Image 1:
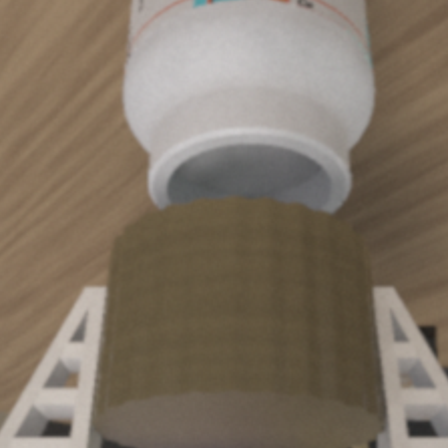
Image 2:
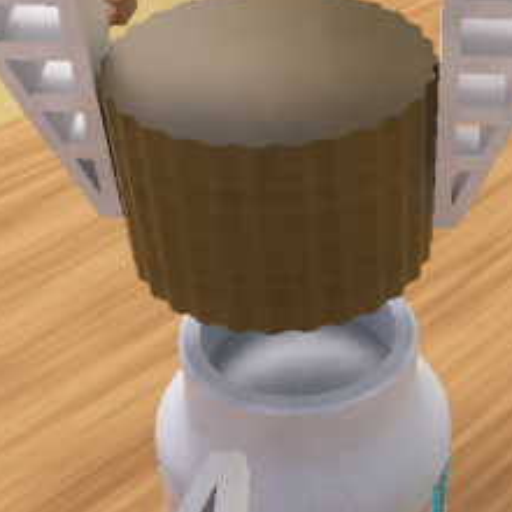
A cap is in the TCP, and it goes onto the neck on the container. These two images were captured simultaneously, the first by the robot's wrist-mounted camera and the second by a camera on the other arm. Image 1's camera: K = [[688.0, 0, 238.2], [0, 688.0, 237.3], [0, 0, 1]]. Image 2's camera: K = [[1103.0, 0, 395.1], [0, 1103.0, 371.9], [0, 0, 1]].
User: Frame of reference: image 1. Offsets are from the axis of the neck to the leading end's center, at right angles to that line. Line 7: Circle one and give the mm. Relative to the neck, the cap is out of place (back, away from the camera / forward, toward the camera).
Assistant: Forward, toward the camera, 2.2 mm
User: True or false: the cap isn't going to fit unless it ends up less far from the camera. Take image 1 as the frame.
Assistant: False
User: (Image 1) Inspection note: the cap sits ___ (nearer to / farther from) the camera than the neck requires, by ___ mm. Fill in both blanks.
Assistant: Nearer to, 2.2 mm
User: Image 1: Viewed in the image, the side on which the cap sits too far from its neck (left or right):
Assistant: Left
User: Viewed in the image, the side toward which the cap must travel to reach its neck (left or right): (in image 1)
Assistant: Right
